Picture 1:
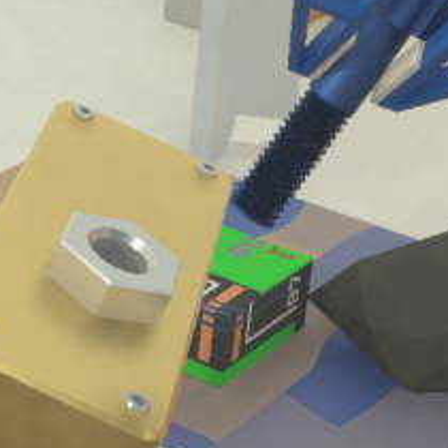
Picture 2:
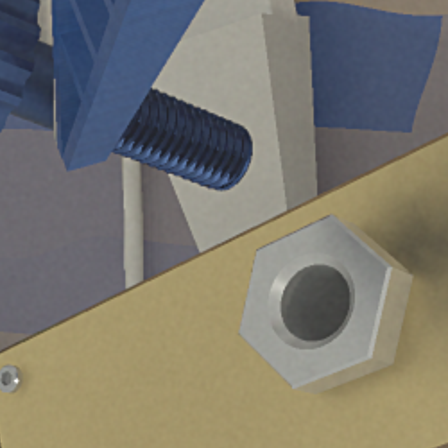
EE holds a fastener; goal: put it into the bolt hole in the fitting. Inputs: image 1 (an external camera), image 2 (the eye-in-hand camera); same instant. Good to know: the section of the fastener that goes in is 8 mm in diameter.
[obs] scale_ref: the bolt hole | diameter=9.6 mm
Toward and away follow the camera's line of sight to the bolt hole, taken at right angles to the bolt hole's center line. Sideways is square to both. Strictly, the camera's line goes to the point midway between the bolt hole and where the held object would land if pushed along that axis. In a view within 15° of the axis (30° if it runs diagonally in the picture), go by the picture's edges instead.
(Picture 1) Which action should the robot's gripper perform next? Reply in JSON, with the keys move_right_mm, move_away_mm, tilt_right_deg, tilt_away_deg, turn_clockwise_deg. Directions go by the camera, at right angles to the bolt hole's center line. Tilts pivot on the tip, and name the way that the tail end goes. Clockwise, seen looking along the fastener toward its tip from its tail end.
{"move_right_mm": -14.3, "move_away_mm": 0.9, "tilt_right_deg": -7, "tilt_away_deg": -12, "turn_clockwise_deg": 0}
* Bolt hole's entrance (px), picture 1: (123, 250)
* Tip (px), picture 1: (249, 213)
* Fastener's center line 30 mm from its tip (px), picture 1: (370, 44)
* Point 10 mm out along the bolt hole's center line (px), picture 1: (148, 198)
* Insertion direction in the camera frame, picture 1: [-0.32, 0.80, 0.50]
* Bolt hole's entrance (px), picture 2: (310, 301)
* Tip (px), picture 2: (229, 158)
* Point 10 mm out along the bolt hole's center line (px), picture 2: (269, 287)
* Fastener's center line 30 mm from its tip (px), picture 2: (20, 76)
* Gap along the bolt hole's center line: 16 mm
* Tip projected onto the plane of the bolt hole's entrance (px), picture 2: (296, 189)
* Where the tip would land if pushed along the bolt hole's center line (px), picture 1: (205, 296)
